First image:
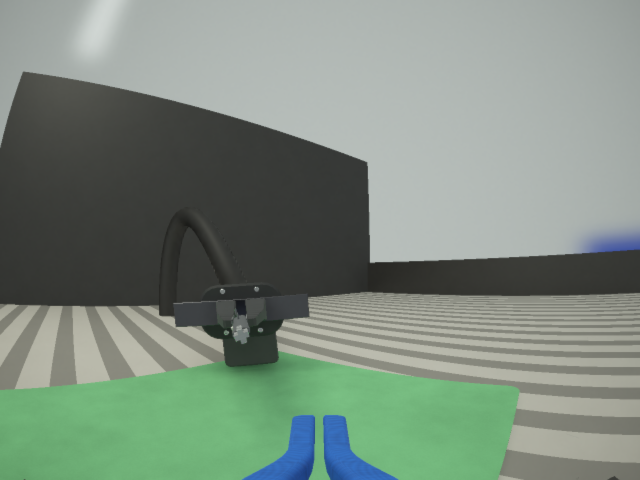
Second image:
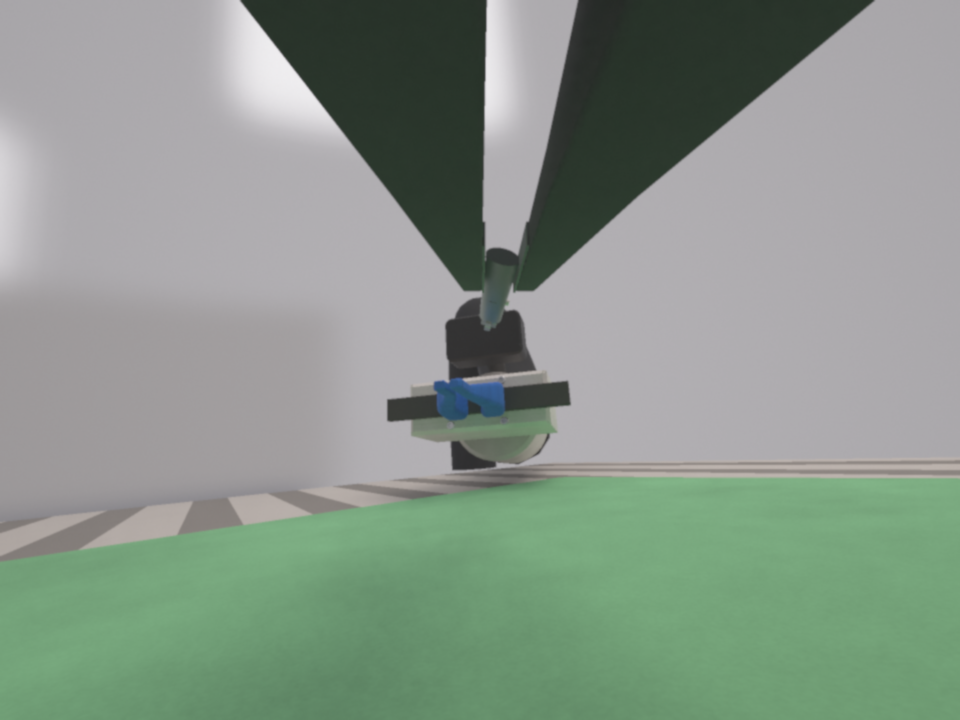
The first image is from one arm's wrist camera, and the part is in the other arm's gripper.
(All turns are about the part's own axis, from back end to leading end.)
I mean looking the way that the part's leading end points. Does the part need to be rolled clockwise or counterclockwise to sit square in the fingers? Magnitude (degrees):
counterclockwise, 16°

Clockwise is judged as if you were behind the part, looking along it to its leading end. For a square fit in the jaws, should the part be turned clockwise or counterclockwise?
counterclockwise
